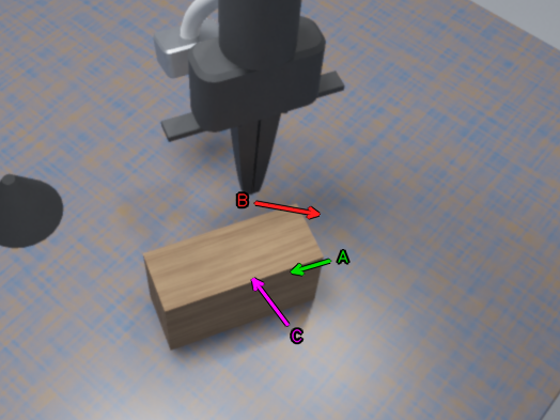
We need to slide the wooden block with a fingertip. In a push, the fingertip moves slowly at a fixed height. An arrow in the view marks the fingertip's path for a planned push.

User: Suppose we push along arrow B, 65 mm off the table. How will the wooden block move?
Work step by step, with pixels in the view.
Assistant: The push goes from (256, 203) to (317, 214).
In the view, it goes mostly right.
The center of mass is at (233, 277). Projected to the push's height, it's at (233, 258).
The push's line passes above the center of mass.
Pushing right, above the center of mass, turns it clockwise.
Answer: It slides, and turns clockwise by about 10° (seen from above).
